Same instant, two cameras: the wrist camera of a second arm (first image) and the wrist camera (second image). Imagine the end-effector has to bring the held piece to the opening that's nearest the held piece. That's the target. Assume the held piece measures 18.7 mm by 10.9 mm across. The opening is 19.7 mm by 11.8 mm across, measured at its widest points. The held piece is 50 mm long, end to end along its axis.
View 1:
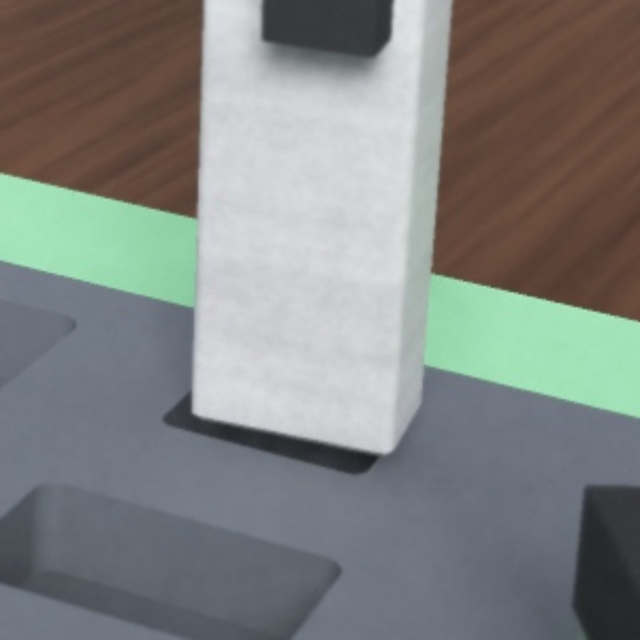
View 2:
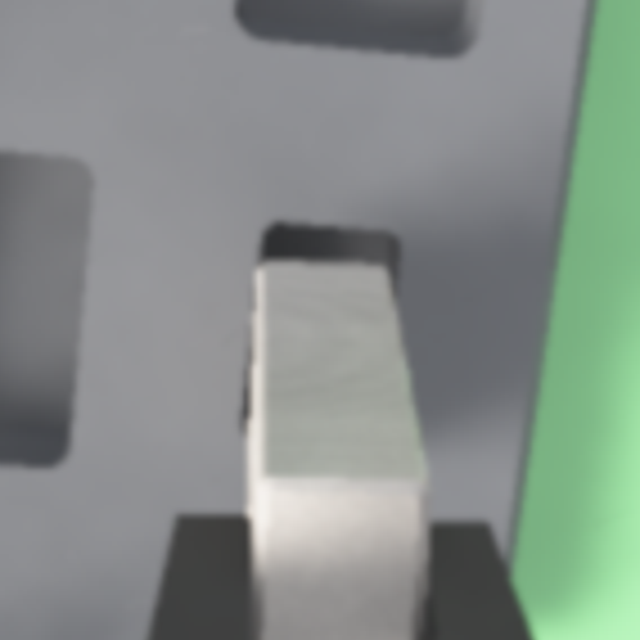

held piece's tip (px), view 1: (306, 413)
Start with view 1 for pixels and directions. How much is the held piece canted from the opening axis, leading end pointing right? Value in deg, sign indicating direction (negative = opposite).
2
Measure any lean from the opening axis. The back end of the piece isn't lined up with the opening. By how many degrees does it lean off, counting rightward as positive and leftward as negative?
-2°
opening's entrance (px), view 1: (283, 422)
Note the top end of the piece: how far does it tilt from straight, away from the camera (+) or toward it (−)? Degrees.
-2°
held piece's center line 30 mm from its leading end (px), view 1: (323, 101)
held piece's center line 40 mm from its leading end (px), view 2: (333, 559)
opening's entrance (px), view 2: (320, 337)
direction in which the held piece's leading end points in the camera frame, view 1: [-0.04, 0.92, 0.40]
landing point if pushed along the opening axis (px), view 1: (305, 428)
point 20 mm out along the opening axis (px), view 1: (302, 218)
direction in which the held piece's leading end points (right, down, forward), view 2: [-0.07, -0.26, 0.96]
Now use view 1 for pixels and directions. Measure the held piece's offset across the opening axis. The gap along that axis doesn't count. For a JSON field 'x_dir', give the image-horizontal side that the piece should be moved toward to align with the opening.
left
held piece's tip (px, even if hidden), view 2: (318, 367)
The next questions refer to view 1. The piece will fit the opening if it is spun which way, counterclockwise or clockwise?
clockwise
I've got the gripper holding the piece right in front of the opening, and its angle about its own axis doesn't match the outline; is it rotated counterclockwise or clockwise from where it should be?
It's rotated 4° counterclockwise from where it should be.
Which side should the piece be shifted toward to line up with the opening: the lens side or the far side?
the far side
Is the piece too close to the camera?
Yes.
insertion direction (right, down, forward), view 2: [-0.11, -0.29, 0.95]
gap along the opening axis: 1.6 mm
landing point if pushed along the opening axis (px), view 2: (316, 361)
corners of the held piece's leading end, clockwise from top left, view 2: (266, 267), (379, 271), (368, 465), (257, 462)
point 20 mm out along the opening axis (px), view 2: (339, 425)
